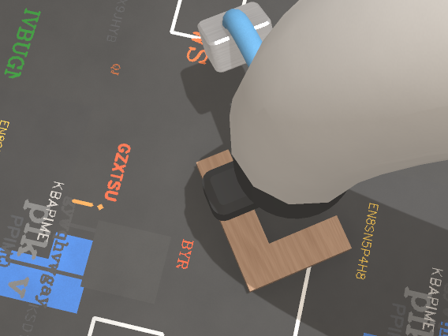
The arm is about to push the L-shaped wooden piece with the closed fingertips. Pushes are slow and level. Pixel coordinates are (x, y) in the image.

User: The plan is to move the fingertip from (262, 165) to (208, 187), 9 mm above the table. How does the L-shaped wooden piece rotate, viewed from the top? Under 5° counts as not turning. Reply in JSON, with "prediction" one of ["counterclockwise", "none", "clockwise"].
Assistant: {"prediction": "counterclockwise"}
